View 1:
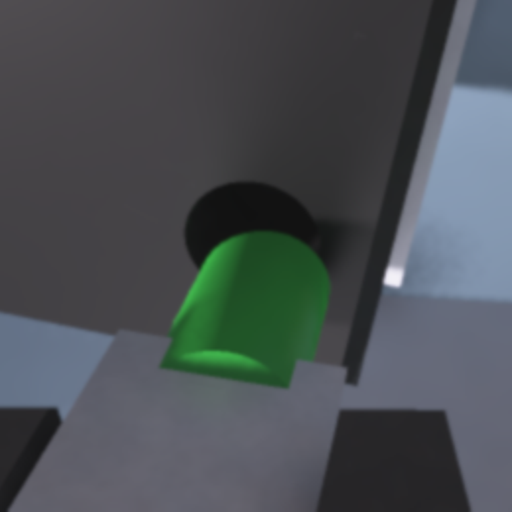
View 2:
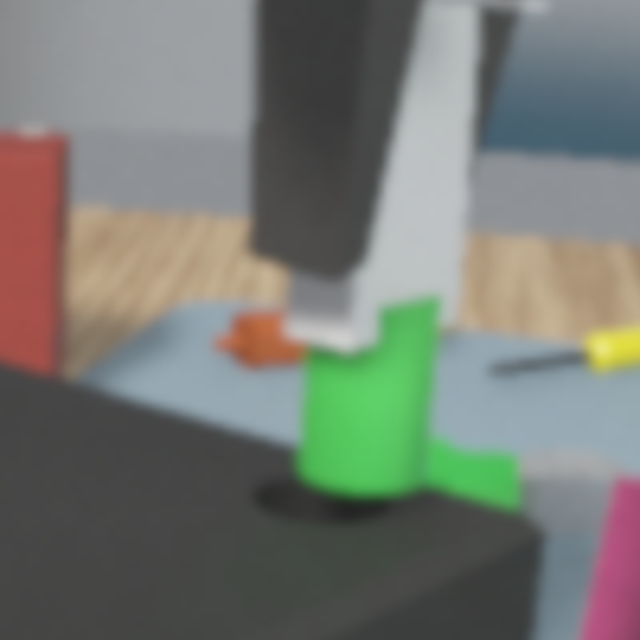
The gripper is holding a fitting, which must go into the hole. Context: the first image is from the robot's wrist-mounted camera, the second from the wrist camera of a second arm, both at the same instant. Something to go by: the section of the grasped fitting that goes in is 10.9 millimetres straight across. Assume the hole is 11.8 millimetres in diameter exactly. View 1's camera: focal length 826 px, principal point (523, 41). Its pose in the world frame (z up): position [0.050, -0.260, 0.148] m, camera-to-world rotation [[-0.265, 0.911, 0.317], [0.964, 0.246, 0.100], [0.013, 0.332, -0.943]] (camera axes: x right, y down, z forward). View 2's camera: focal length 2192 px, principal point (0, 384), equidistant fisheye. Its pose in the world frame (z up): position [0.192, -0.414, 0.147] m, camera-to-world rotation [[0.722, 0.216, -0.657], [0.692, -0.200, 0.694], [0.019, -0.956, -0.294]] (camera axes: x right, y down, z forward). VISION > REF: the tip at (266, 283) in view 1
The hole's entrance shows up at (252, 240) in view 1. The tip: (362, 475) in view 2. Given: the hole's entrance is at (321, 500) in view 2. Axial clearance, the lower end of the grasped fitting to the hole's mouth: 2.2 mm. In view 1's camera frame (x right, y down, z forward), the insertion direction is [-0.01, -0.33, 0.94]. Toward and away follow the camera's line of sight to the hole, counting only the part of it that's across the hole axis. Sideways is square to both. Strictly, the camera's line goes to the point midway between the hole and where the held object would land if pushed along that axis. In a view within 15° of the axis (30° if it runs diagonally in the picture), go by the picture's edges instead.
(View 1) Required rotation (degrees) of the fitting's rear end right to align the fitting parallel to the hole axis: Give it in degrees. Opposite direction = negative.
-3
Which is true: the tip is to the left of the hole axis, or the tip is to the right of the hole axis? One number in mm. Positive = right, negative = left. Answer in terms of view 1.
+2.7
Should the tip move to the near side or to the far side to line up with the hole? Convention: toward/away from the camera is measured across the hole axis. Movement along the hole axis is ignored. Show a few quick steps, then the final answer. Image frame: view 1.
View 1: tip at (266, 283), hole at (252, 240)
View 2: tip at (362, 475), hole at (321, 500)
Let g be the gap along the axis, d the offset away from view 1's camera, and s the offset to the right in view 1
s ≈ 2.7 mm
In view 1 it looks 2.7 mm out along the axis: 0.6 g + 0.8 d - 0.02 s = 2.7
In view 2 it looks 2.3 mm out along the axis: 0.94 g - 0.25 d + 0.23 s = 2.3
Solving: g = 2.3 mm, d = 1.8 mm
So: near side
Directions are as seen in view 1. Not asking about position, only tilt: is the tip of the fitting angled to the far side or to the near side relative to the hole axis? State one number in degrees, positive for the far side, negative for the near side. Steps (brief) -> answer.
Tip at (266, 283)
20 mm back along its center line: (196, 470)
If it were straight, that would be at (177, 476)
The difference has a component of 11.1 px to the near side
At about 12.15 px/mm, that's 11.1 / 12.15 = 0.9 mm
Its rear end leans asin(0.9 / 20) = 3° that way, so its tip points to the far side
So: +3
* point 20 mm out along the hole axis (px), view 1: (160, 413)
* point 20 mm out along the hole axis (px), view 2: (336, 267)
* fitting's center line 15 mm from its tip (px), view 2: (374, 298)
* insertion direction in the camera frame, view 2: [-0.02, 0.96, 0.29]
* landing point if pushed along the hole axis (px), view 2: (360, 500)
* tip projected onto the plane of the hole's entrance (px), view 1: (273, 268)
